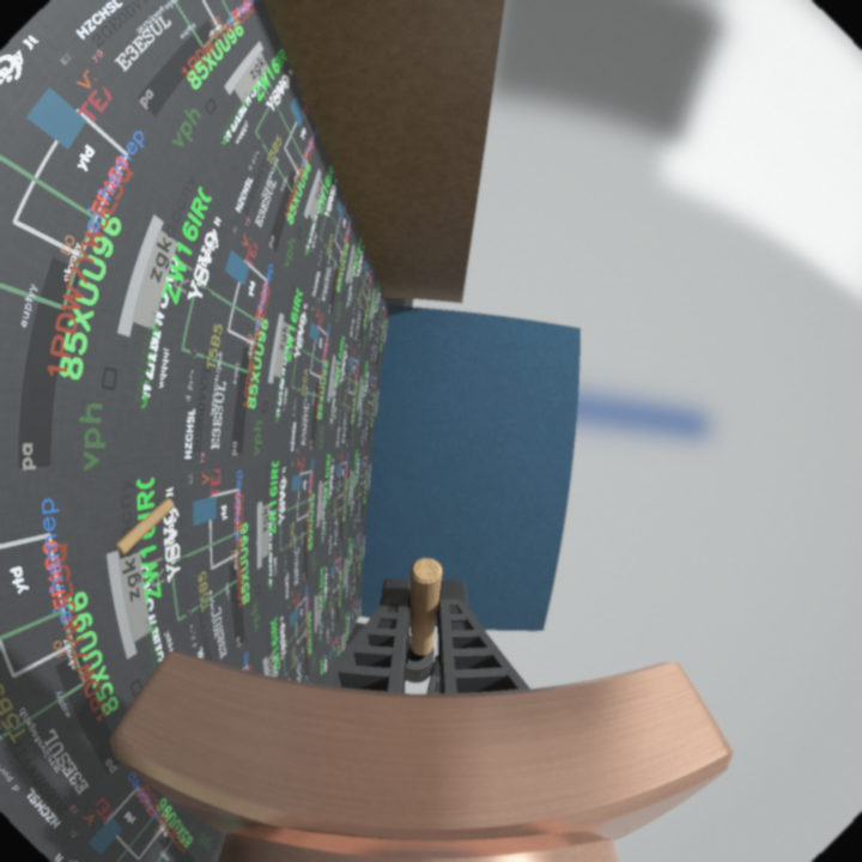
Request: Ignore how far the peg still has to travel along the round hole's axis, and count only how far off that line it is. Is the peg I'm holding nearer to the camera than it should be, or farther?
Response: It's nearer than it should be.

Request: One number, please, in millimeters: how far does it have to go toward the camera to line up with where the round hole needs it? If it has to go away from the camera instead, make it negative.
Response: -2 mm

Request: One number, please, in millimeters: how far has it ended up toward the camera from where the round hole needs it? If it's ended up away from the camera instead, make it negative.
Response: +2 mm

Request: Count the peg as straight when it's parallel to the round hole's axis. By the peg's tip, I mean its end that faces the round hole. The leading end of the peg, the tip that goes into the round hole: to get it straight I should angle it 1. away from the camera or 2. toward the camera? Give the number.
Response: 1

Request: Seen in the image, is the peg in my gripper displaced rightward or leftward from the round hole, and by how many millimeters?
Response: Rightward, 3 mm
